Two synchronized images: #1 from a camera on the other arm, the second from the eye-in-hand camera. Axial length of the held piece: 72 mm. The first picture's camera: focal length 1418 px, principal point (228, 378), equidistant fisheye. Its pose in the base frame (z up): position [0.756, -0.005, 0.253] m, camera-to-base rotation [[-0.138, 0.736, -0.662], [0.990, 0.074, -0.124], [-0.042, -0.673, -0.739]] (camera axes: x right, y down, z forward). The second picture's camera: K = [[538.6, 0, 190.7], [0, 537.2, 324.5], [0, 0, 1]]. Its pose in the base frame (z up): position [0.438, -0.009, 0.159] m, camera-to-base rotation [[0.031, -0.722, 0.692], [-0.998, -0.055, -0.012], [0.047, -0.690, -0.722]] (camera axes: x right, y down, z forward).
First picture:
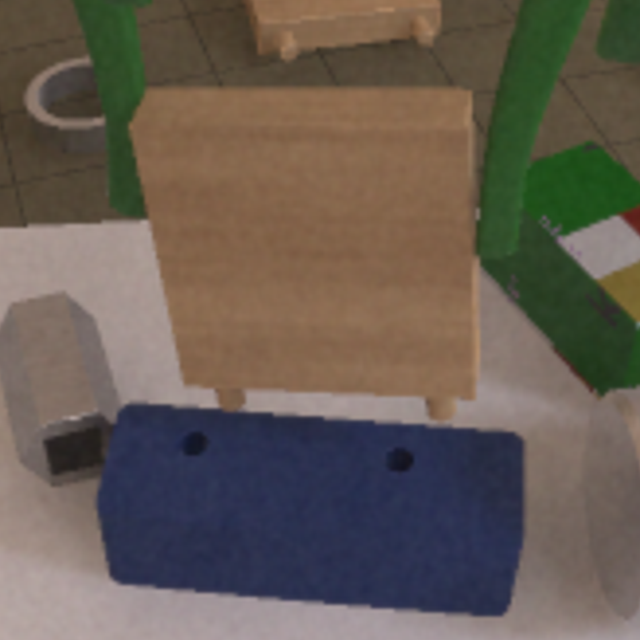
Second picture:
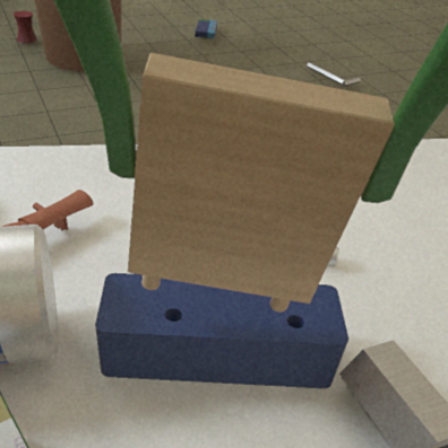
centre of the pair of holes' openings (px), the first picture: (295, 451)
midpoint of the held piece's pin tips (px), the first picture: (335, 408)
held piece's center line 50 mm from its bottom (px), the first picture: (312, 208)
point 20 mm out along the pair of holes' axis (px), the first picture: (294, 386)
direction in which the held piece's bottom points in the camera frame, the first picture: [0.13, 0.73, 0.68]
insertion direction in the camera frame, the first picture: [0.04, 0.67, 0.74]
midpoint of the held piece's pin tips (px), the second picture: (214, 295)
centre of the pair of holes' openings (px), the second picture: (235, 318)
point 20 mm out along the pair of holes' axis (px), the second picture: (241, 275)
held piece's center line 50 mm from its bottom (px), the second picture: (249, 167)
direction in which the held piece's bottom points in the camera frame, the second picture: [-0.15, 0.63, 0.76]
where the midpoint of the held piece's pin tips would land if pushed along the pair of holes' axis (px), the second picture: (212, 321)
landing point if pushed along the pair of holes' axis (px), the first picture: (334, 446)

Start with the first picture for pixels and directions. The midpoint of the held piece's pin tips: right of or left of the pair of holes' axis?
right

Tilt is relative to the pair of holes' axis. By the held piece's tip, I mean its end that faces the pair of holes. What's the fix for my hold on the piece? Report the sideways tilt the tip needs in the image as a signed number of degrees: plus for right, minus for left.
-5°

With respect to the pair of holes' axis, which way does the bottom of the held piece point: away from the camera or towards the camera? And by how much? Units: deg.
towards, 4 degrees

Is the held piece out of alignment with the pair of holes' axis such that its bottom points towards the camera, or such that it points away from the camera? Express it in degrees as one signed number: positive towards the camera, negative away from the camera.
4

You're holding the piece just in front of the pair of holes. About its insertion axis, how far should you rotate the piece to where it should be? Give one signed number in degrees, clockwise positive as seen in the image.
-3°

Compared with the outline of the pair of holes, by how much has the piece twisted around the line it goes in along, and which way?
Clockwise, 3°.

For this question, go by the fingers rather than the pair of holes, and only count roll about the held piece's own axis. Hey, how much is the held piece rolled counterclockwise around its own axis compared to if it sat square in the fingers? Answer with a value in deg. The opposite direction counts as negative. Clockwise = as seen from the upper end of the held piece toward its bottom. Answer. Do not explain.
1

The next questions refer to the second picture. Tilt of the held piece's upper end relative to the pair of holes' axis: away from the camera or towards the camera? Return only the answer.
towards
